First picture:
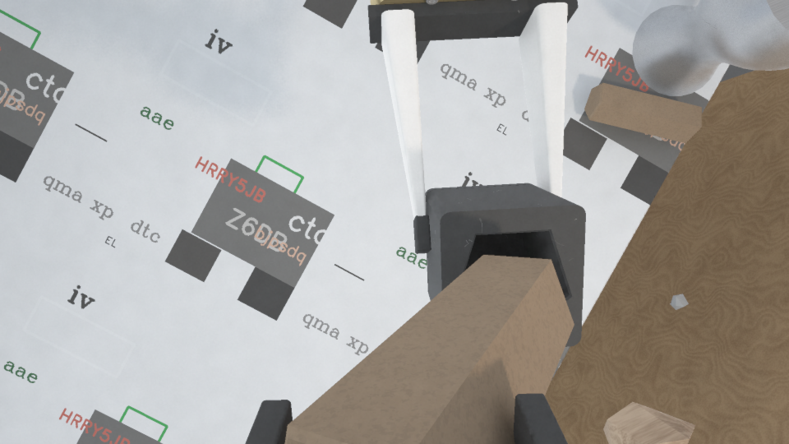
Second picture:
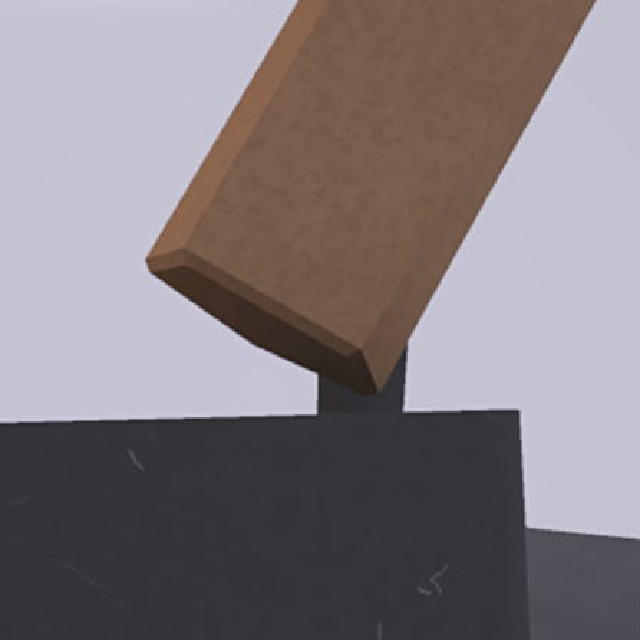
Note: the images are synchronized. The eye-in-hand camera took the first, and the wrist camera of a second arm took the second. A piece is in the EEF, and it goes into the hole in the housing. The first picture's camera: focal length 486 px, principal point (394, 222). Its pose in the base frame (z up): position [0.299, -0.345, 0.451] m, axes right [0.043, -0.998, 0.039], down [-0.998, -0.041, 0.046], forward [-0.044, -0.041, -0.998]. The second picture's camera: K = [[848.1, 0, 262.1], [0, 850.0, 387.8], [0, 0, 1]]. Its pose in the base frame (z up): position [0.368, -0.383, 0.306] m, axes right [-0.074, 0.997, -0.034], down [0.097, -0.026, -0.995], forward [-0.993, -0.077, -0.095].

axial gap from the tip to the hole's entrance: 11 mm

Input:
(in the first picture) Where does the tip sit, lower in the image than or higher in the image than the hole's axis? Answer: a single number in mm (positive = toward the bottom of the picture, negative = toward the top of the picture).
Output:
2
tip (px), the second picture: (259, 328)
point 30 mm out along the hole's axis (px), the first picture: (543, 318)

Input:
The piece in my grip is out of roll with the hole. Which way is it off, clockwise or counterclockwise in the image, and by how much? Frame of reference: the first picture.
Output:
Counterclockwise, by 2°.
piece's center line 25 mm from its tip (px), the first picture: (493, 333)
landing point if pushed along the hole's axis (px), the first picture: (508, 286)
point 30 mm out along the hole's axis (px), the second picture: (243, 167)
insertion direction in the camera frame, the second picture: [0.03, 1.00, -0.08]
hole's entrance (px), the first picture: (512, 281)

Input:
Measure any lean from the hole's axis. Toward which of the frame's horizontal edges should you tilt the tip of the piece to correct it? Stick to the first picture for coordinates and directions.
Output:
Toward the bottom edge
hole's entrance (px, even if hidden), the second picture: (250, 425)

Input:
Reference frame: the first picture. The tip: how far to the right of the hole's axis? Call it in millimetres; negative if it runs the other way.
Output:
-1

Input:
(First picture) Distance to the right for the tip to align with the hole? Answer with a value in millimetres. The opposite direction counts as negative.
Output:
1
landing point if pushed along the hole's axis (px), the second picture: (262, 426)

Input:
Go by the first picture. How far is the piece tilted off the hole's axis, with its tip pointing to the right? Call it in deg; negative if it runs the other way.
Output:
31
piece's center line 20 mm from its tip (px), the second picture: (342, 183)
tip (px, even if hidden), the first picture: (518, 299)
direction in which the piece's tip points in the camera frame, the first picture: [0.48, -0.23, 0.85]

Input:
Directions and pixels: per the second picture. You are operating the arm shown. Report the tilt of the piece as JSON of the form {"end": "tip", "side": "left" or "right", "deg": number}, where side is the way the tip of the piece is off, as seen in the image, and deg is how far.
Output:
{"end": "tip", "side": "left", "deg": 31}

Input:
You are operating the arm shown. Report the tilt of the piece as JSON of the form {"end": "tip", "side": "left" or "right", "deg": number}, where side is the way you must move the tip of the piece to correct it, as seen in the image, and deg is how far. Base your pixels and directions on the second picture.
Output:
{"end": "tip", "side": "right", "deg": 31}

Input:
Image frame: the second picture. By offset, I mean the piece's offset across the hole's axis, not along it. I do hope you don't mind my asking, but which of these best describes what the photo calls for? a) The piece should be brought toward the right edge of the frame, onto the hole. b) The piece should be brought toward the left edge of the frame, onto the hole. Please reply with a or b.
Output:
b

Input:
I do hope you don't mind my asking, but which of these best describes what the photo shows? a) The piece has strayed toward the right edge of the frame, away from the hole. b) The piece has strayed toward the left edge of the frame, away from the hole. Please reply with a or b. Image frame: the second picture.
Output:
a
